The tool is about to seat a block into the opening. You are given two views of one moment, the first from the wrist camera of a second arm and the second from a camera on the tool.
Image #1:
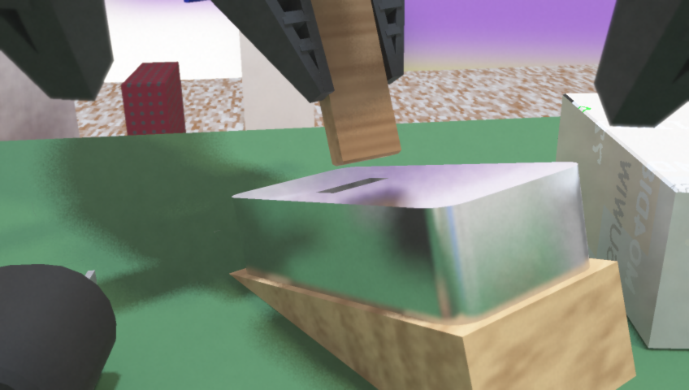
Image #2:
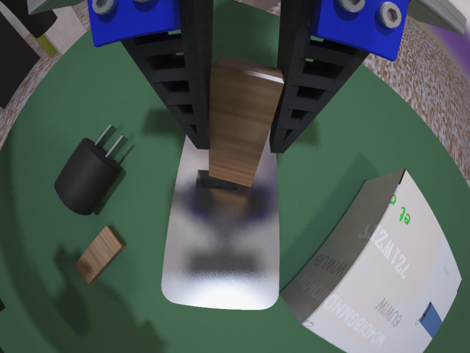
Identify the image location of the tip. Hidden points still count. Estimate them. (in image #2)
(231, 175)

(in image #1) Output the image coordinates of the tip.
(367, 159)

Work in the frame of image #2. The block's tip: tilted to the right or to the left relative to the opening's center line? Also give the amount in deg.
left, 3°

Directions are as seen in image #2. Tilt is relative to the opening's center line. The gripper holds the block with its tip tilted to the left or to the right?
The tip is tilted to the left.

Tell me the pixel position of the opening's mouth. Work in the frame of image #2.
(217, 179)

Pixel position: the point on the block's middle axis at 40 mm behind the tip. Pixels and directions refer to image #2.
(249, 74)

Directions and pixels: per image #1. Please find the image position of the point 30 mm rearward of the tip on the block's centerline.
(342, 38)

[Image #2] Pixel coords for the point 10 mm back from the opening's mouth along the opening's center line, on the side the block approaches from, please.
(216, 167)

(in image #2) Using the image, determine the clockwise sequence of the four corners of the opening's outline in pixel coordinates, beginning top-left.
(198, 169), (239, 172), (238, 190), (195, 187)

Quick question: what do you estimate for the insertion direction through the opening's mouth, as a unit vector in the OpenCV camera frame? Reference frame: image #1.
[0.17, 0.97, 0.15]

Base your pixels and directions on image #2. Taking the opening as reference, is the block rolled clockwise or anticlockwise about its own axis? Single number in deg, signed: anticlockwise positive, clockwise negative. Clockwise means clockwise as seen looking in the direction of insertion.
-12

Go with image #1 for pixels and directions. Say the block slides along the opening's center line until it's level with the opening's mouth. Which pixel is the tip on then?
(370, 180)

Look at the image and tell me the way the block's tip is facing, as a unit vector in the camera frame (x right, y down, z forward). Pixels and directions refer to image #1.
[0.20, 0.98, 0.01]

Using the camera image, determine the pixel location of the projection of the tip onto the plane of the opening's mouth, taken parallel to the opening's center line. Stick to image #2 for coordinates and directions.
(231, 181)

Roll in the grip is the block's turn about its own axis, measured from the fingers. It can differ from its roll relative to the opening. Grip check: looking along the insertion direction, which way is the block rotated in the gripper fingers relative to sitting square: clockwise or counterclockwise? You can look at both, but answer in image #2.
Clockwise

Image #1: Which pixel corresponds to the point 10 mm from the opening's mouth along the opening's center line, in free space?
(345, 143)

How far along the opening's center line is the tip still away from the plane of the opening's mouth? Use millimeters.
5.0 mm

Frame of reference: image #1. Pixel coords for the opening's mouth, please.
(352, 185)

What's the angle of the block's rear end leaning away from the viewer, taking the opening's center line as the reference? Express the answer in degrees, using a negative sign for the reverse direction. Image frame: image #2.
7

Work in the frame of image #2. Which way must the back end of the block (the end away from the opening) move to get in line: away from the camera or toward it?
Toward it

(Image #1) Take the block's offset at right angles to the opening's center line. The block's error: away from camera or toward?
Away from the camera.

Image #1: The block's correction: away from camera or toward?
Toward the camera.
